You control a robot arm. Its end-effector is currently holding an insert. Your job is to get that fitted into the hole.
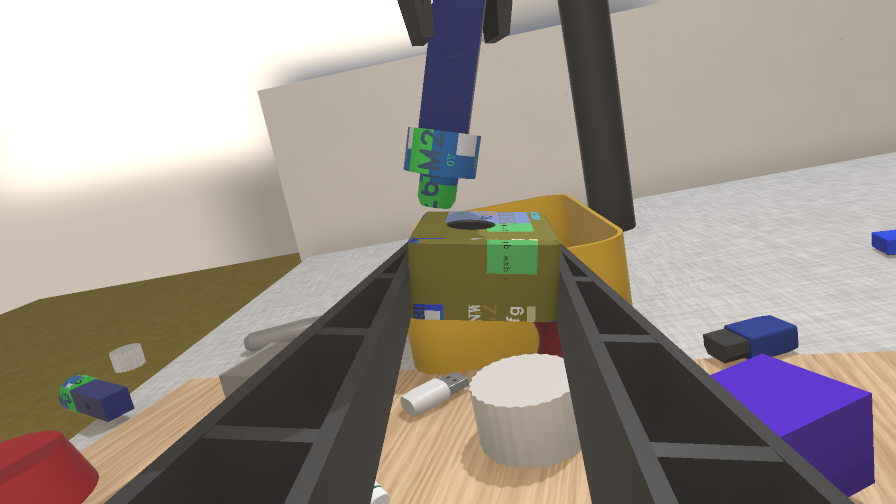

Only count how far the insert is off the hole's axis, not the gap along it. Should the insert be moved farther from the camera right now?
No
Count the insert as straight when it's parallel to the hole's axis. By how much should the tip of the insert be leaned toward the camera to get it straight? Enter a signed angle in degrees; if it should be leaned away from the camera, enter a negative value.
-2.8°
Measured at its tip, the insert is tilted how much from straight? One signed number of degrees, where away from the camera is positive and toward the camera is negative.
-2.8°
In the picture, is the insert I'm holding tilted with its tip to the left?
Yes
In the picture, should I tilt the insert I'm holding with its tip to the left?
No
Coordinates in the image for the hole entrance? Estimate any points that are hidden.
(470,224)
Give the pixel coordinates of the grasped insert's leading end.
(435,206)
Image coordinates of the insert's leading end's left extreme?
(420,204)
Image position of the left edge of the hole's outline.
(448,224)
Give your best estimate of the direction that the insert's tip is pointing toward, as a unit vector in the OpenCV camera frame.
[-0.12, 0.97, 0.20]
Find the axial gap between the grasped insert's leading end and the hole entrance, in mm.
0.8 mm
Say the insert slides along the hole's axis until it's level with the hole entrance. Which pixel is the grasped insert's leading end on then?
(435,208)
